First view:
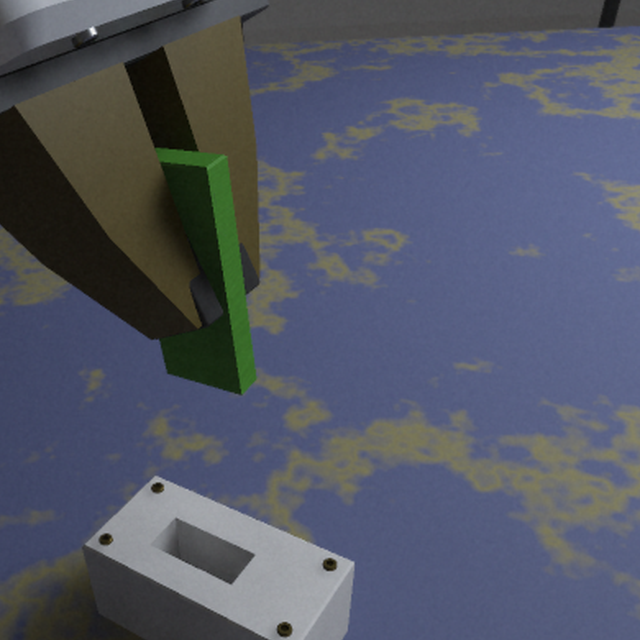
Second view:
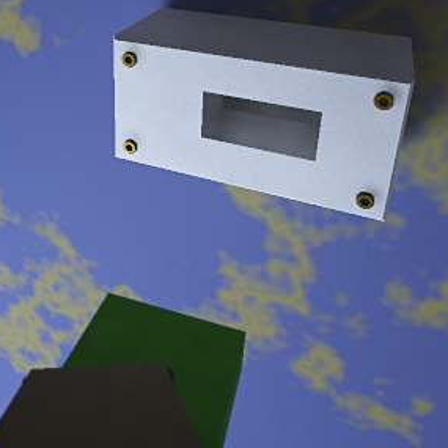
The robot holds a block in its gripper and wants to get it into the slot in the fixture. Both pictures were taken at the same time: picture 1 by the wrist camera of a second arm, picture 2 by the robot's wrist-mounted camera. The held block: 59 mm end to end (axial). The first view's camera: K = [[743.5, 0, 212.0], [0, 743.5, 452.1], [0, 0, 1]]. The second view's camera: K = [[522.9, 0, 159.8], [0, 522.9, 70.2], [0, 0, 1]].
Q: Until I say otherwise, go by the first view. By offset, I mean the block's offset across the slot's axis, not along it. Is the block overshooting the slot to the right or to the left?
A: right
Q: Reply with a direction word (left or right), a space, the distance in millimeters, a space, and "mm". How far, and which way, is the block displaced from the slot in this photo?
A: right 6.6 mm
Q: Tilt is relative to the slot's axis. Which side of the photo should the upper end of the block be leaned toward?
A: The right.
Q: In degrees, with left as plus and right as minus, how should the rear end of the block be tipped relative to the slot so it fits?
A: -5°
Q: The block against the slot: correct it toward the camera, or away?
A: toward the camera
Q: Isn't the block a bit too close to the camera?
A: No
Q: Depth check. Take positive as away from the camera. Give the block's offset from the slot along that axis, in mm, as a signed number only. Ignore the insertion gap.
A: +8.5
